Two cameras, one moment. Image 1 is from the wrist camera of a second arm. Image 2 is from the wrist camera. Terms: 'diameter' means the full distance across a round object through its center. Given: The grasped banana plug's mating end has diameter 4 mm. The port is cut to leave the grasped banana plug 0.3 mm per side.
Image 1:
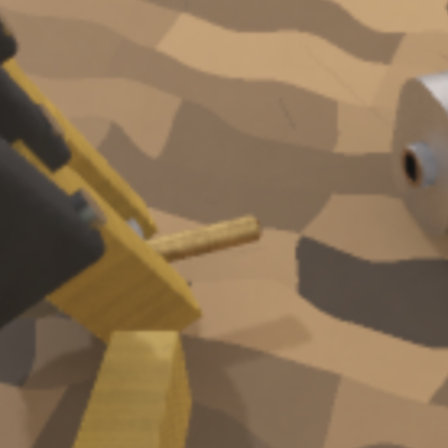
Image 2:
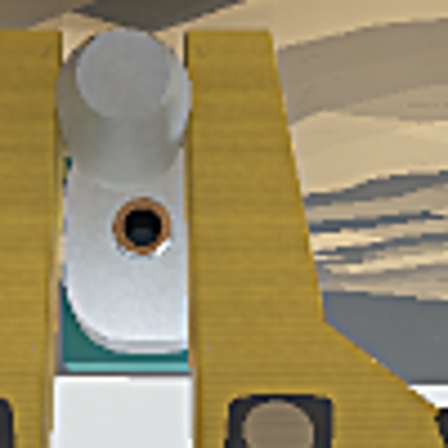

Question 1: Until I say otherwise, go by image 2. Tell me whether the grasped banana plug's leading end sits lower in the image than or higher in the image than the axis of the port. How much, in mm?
2.5 mm higher
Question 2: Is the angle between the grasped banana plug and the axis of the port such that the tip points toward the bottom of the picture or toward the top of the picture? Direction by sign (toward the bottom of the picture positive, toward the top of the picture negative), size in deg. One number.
-1
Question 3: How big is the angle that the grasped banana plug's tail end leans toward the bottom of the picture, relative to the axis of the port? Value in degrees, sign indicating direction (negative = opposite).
1
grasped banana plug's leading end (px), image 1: (257, 227)
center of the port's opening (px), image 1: (411, 167)
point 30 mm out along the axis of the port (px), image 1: (232, 210)
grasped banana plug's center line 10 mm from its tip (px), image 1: (194, 242)
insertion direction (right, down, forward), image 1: [0.88, -0.26, 0.39]
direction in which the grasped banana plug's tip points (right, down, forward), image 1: [0.88, -0.25, 0.40]
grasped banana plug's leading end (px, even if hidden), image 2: (123, 164)
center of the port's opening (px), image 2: (142, 226)
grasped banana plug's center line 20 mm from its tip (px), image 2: (123, 126)
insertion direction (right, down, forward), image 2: [0.00, 0.28, 0.96]
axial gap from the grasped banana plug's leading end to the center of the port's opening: 26.8 mm
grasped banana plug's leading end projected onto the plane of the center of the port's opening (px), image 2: (124, 205)
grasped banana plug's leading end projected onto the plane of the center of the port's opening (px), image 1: (415, 187)
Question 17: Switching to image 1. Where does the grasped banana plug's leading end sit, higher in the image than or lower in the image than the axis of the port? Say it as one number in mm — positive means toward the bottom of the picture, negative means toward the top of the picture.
3.3
